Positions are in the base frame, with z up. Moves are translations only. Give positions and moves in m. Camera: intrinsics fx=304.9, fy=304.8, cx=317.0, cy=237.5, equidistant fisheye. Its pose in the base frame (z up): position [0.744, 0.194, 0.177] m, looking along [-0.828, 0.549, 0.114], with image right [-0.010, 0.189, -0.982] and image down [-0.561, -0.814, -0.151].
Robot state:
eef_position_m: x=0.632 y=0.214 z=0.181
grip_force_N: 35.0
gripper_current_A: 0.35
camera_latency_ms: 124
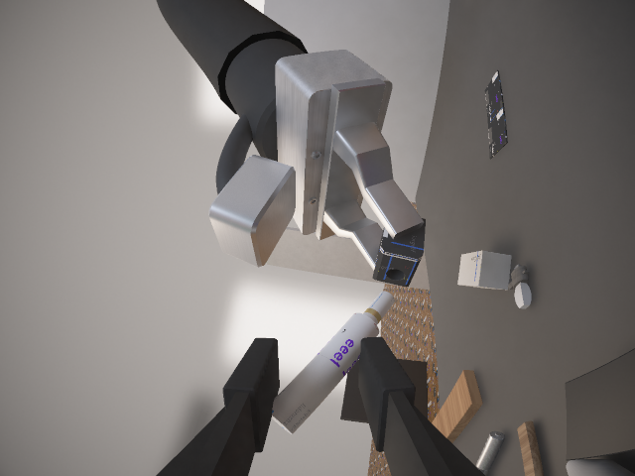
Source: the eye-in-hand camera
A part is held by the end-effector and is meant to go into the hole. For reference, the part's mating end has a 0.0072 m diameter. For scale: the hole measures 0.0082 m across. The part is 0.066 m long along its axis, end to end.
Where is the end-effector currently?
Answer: x=0.632 y=0.214 z=0.181

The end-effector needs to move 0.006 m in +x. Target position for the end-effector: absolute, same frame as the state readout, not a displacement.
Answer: x=0.638 y=0.214 z=0.181

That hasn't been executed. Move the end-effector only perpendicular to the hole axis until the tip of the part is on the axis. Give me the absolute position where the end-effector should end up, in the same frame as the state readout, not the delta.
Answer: x=0.633 y=0.214 z=0.179
